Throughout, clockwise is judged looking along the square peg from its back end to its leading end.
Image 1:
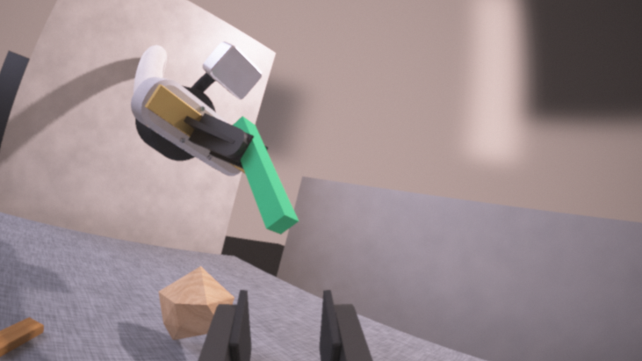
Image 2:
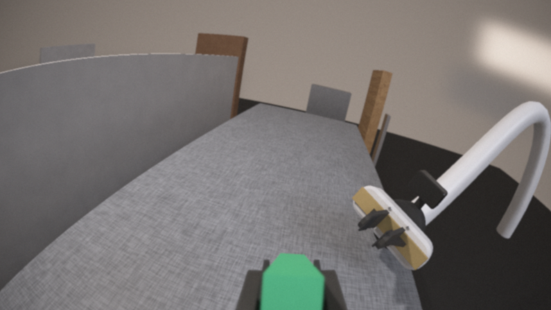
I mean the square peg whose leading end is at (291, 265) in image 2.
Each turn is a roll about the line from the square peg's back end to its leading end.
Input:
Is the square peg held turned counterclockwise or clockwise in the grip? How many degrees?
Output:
clockwise, 3.8°
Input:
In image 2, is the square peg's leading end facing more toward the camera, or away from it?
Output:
away
